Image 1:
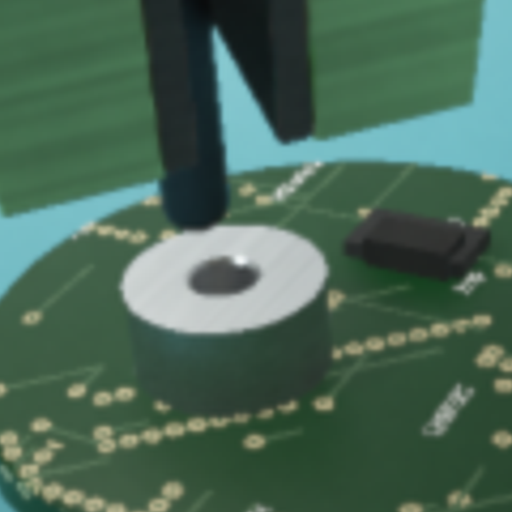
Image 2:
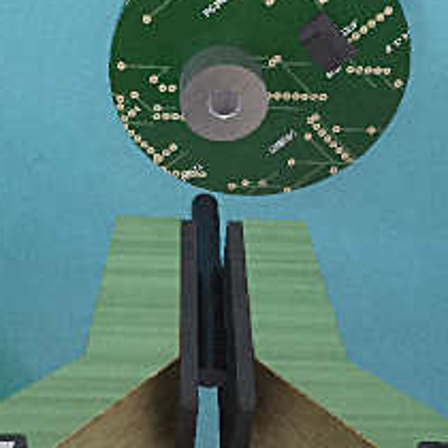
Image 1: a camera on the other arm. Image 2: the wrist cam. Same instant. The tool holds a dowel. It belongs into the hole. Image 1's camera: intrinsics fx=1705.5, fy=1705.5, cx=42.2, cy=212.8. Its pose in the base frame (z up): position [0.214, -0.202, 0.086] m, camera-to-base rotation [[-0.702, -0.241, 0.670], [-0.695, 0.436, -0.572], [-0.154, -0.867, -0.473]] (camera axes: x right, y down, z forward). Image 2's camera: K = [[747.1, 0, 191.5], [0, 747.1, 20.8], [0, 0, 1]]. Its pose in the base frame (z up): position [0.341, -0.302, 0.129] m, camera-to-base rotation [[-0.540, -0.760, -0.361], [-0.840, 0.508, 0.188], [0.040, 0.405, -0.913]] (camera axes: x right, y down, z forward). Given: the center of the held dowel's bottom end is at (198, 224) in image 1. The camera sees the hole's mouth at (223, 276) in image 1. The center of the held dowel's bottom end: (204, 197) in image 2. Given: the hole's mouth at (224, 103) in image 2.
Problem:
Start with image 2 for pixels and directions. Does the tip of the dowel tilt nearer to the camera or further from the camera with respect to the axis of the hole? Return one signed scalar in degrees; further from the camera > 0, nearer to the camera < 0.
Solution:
-9
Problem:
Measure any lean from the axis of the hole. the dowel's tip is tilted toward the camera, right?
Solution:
yes
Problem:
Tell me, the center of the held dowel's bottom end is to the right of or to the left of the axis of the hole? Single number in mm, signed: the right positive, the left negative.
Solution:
-5.0
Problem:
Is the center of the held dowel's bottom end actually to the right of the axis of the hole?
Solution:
no
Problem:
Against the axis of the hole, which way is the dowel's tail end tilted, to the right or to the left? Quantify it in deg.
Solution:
3° left
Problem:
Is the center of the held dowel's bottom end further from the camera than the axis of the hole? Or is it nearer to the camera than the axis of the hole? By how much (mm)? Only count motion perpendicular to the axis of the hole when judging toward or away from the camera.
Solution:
9.9 mm further
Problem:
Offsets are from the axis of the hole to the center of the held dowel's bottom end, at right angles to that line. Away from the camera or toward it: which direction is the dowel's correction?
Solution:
Toward the camera.
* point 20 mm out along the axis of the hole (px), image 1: (190, 12)
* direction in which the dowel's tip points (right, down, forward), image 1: [0.15, 0.78, 0.61]
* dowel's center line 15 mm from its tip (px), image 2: (206, 278)
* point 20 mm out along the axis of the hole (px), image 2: (236, 177)
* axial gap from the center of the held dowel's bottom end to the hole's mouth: 10.5 mm
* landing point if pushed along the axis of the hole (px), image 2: (200, 158)
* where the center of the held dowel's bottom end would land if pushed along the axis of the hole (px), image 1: (216, 366)
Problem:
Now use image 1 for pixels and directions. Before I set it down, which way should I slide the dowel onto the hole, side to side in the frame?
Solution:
Right
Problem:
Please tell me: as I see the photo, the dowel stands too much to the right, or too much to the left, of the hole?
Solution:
Too much to the left
